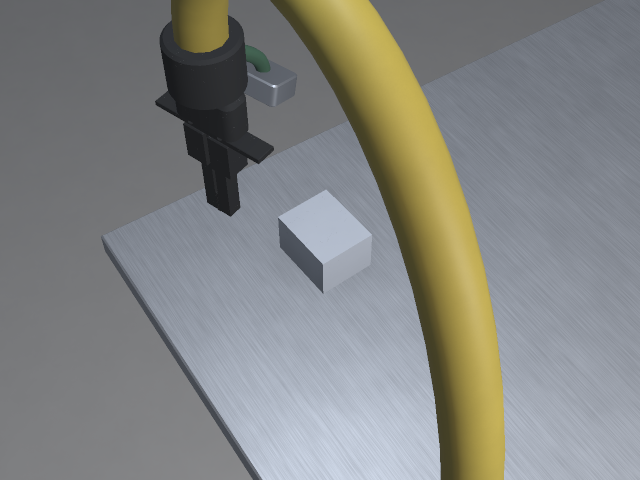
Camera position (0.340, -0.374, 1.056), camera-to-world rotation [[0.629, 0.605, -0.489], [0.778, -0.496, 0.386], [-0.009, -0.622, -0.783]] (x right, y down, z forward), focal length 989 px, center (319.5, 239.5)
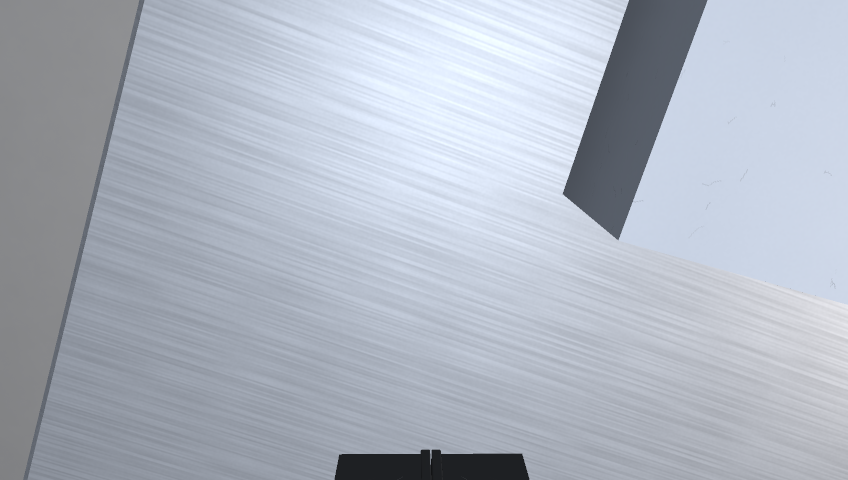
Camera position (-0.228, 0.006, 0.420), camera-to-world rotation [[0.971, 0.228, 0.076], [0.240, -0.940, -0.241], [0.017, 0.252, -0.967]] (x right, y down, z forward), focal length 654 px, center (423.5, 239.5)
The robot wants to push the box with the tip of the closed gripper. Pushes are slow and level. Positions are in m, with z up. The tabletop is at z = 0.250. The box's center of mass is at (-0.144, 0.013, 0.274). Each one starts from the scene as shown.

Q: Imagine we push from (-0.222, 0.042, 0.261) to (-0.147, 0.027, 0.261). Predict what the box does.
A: It slides, and turns clockwise by about 30° (seen from above).

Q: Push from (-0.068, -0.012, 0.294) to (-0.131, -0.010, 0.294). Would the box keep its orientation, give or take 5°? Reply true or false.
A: false

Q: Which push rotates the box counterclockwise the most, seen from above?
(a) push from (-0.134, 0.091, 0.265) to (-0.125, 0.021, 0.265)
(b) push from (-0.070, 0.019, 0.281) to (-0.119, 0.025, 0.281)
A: (b)
